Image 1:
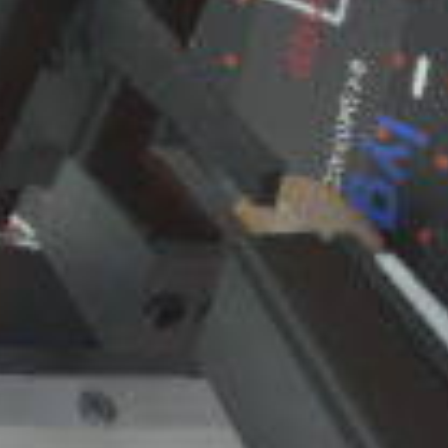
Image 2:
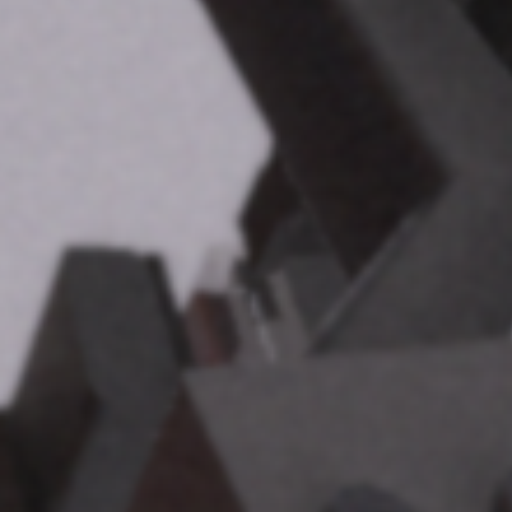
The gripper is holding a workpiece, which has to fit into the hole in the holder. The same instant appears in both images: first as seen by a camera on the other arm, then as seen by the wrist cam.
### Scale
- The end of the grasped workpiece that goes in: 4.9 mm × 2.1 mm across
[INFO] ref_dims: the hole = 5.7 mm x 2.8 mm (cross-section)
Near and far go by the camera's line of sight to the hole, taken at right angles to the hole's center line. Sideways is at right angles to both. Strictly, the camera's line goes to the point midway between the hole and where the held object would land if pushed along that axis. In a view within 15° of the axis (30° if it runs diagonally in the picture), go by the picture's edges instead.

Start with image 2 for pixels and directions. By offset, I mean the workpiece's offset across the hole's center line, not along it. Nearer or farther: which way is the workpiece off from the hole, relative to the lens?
Nearer

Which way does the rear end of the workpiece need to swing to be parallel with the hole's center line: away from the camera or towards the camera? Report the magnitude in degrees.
1° away
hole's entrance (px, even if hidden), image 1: [295, 237]
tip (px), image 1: [270, 189]
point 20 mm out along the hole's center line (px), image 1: [170, 92]
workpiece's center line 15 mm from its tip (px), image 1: [179, 88]
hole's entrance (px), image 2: [257, 291]
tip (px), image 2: [256, 251]
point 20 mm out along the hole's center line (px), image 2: [325, 142]
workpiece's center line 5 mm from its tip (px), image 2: [272, 215]
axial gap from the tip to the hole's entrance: 6.4 mm
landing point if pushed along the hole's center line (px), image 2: [236, 296]
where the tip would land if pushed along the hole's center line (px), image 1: [314, 240]
